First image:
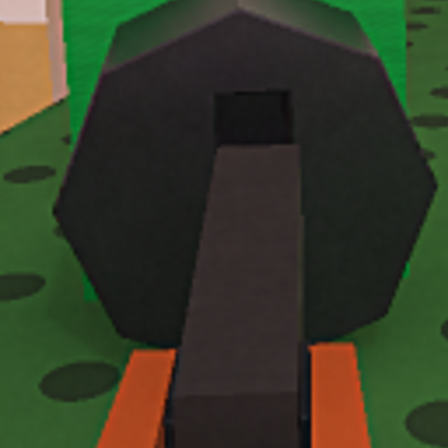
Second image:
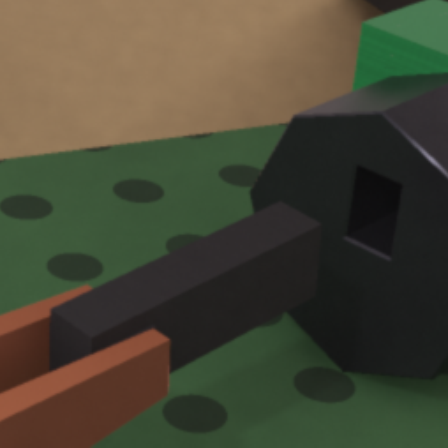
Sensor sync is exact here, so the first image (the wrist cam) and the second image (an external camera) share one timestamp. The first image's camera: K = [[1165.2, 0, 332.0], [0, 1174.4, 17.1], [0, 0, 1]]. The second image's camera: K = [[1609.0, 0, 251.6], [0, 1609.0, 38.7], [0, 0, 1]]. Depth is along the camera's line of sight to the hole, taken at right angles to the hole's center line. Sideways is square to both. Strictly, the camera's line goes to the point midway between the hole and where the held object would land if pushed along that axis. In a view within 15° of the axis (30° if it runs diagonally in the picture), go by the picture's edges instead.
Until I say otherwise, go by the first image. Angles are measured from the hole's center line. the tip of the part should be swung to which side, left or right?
left

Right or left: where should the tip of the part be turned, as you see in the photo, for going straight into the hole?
left

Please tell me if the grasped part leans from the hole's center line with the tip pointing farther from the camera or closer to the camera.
Closer

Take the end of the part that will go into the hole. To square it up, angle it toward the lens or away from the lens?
Away from the lens

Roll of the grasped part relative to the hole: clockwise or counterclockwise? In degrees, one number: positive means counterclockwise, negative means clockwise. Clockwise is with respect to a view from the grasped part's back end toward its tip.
0
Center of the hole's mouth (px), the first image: (254, 146)
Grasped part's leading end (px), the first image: (261, 201)
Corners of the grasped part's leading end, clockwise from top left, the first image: (217, 147), (299, 144), (303, 254), (223, 256)
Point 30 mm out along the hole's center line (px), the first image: (260, 189)
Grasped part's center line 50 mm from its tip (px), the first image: (250, 331)
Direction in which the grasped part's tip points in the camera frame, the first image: [-0.02, -0.28, 0.96]
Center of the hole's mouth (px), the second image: (372, 211)
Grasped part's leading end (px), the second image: (297, 248)
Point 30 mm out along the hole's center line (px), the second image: (313, 241)
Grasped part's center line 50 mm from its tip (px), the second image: (172, 311)
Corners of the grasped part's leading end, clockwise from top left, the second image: (280, 201), (321, 224), (315, 295), (274, 271)
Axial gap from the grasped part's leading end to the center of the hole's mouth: 37 mm
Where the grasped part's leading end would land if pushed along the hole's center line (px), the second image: (371, 211)
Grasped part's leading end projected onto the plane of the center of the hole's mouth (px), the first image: (254, 146)
